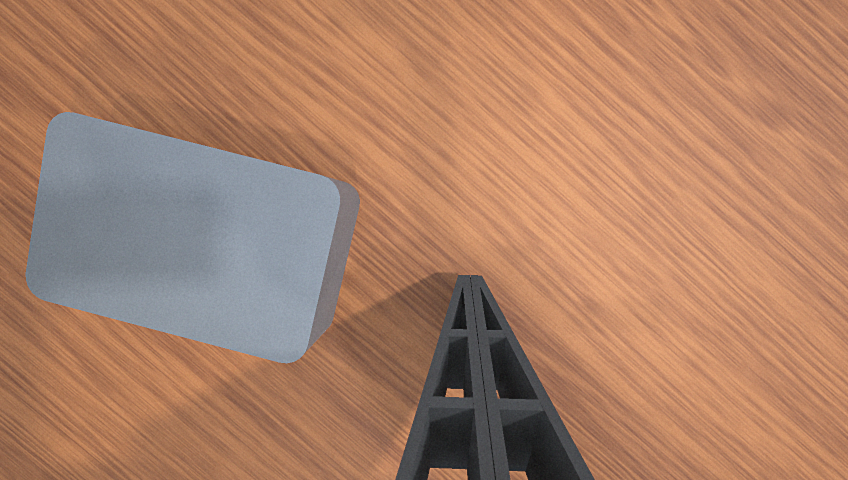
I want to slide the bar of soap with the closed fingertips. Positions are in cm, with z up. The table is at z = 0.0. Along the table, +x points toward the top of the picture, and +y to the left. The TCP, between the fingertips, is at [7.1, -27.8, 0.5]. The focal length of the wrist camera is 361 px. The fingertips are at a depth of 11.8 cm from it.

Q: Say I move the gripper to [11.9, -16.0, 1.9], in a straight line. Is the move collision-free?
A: No

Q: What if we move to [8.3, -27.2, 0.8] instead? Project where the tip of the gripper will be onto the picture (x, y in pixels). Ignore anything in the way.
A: [450, 260]

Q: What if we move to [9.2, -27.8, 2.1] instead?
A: [473, 237]
